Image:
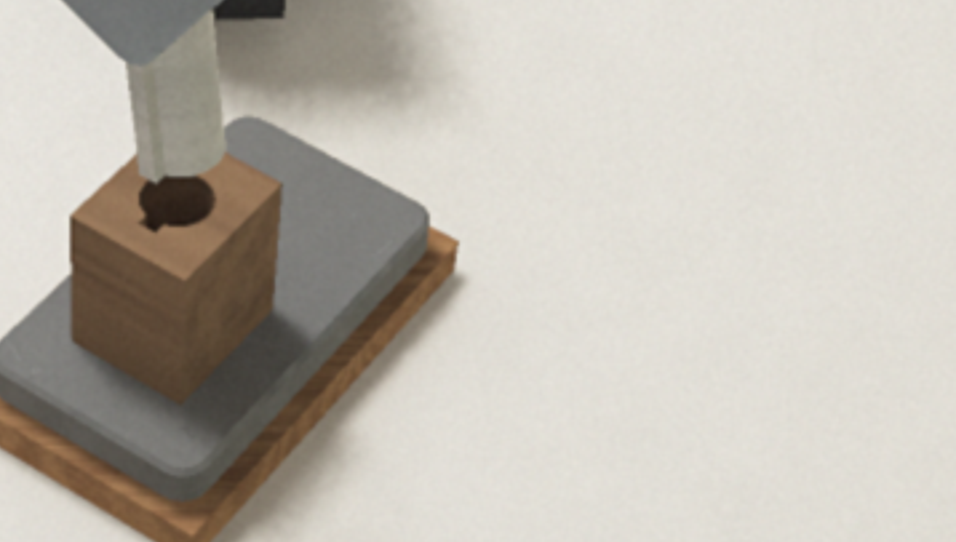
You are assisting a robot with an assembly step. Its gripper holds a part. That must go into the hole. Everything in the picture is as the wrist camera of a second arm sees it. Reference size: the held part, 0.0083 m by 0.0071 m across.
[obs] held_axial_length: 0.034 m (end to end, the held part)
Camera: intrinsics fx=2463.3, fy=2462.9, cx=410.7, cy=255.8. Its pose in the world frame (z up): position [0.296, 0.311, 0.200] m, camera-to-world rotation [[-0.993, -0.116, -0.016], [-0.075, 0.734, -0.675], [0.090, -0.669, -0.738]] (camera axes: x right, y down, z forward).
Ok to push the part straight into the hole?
No. Tilt the part's upper end 6° right and 6° closer to the camera, pivoting on its leading end. Twist it 4° counterclockwise, as seen from its upper end. Shift the part 0.5 mm left and 13.6 mm farther from the camera. Then guide it straight in.
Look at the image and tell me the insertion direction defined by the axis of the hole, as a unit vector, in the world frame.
[0.00, 0.00, -1.00]
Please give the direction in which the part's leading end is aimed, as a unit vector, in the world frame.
[-0.12, 0.10, -0.99]
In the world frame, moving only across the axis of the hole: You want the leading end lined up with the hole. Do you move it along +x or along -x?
+x
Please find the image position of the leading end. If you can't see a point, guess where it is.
[184, 153]
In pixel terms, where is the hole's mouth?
[177, 199]
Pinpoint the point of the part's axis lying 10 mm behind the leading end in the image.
[174, 59]
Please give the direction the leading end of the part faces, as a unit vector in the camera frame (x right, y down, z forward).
[0.02, 0.75, 0.66]
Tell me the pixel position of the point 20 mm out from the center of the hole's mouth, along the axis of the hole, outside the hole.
[181, 45]
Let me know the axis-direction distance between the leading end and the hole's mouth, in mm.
20.2 mm
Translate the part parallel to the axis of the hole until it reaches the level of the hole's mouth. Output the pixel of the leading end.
[179, 307]
